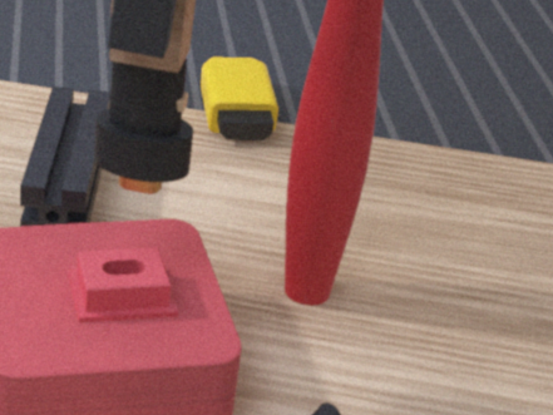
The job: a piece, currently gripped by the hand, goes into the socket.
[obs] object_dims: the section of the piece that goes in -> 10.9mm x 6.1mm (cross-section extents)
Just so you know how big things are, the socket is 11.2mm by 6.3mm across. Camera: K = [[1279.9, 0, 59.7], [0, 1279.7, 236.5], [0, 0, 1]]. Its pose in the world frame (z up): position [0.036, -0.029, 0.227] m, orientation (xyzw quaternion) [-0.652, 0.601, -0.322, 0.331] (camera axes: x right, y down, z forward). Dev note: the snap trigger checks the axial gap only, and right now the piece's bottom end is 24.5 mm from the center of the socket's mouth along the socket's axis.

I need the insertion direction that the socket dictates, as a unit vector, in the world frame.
[0.00, 0.00, -1.00]

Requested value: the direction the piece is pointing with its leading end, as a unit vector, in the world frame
[0.02, 0.01, -1.00]

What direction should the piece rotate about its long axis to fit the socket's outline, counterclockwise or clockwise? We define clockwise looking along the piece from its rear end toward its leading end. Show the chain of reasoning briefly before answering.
Across its leading end, its midline runs from x=119, y=181 to x=160, y=189
Matched to the socket, that would run from x=119, y=186 to x=160, y=184
So it's rolled about 25° clockwise
Answer: Counterclockwise

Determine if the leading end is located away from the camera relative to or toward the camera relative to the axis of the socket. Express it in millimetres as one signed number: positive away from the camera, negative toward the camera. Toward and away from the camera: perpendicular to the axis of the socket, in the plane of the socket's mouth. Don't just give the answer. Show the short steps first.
Leading end at x=139, y=185, socket at x=123, y=267
Gap along the axis ≈ 24.5 mm
Pushed straight in, it lands at x=134, y=265
Its miss has a component of 2.2 px away from the camera
Scale that way ≈ 2.29 px/mm
Offset = 2.2 / 2.29 = 1.0 mm
Answer: 1.0

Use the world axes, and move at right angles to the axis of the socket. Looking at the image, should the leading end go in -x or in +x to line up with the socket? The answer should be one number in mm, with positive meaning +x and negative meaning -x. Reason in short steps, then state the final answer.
Move right ≈ -2.7 mm, along [-0.01, -1.00, 0.00]
Move away from the camera ≈ -0.9 mm, along [1.00, -0.01, 0.00]
x: -2.7 × -0.01 + -0.9 × 1.0 = -0.9 mm
Answer: -0.9

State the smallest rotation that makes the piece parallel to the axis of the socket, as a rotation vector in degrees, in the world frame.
[0, 1, 0]

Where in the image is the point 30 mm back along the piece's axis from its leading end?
x=148, y=78

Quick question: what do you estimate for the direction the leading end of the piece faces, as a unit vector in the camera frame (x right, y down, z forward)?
[-0.03, 0.81, 0.59]

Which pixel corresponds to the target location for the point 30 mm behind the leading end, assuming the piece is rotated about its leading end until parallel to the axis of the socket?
x=147, y=77
